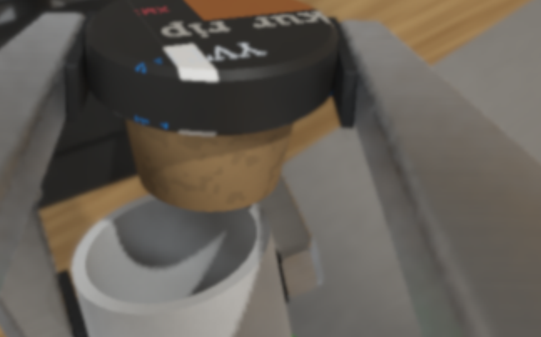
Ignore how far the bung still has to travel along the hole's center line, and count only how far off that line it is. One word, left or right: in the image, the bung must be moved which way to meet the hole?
left

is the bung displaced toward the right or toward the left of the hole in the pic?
toward the right

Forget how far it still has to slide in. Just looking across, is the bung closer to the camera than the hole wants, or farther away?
farther away

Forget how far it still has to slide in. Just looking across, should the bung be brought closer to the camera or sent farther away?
closer

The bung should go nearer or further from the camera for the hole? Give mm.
Nearer, 3.3 mm.

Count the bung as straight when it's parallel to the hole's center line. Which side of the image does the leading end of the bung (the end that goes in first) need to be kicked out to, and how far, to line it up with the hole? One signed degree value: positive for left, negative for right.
-11.8°

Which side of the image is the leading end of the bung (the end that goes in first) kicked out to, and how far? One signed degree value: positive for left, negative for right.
11.8°

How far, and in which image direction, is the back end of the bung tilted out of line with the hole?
11.8° to the right
